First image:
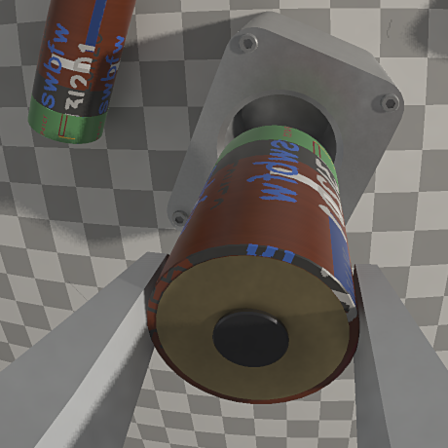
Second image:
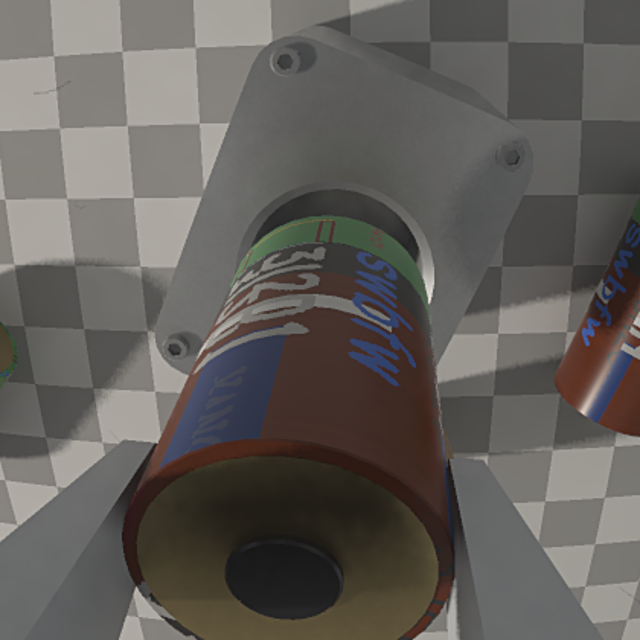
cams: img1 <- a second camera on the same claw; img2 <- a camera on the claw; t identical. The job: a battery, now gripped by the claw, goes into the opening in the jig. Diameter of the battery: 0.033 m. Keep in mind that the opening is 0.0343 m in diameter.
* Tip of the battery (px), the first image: (274, 184)
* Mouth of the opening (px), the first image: (279, 151)
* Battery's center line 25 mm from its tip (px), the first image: (268, 228)
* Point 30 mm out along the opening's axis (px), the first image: (272, 195)
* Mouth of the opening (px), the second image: (334, 278)
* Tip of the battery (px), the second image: (329, 308)
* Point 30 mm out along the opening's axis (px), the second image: (323, 347)
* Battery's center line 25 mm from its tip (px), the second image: (316, 386)
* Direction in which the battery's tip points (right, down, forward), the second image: [0.09, -0.30, 0.95]
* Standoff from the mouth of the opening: 19.4 mm
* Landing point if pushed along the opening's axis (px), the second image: (335, 268)
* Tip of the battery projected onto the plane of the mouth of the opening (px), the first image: (279, 157)

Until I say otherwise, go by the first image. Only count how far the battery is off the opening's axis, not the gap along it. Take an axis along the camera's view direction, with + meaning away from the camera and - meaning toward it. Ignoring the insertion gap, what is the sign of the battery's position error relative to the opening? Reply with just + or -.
+

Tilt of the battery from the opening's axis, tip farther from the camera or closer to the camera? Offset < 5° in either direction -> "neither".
neither
